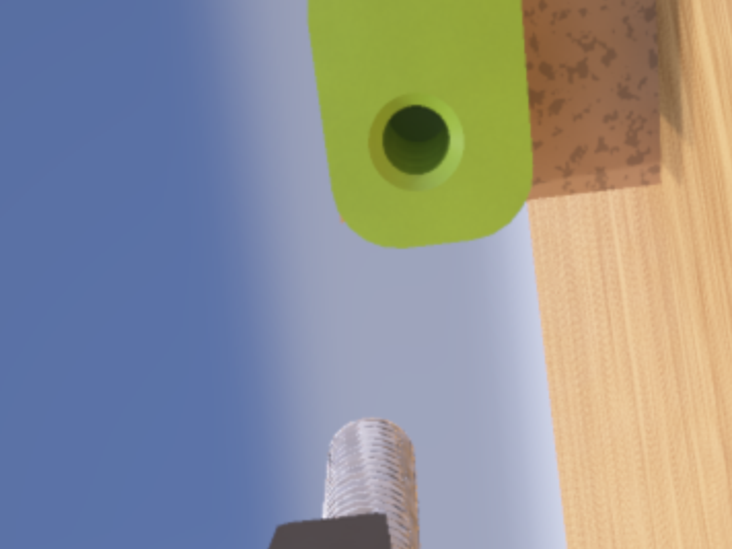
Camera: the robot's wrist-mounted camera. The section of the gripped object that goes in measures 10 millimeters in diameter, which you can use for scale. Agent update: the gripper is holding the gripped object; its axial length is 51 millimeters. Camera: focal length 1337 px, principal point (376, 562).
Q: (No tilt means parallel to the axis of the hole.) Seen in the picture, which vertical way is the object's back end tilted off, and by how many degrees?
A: Down, 2°

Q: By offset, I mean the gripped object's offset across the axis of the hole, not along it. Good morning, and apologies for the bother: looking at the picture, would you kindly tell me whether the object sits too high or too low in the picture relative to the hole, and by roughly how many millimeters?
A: Too low, by 22.2 mm

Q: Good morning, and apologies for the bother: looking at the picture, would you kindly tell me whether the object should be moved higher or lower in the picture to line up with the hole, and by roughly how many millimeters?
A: Higher, by 22.2 mm

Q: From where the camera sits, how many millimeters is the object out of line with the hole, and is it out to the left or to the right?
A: 4.1 mm, to the left

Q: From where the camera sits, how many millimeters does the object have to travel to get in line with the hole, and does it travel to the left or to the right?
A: 4.1 mm, to the right

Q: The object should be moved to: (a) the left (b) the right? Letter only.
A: b
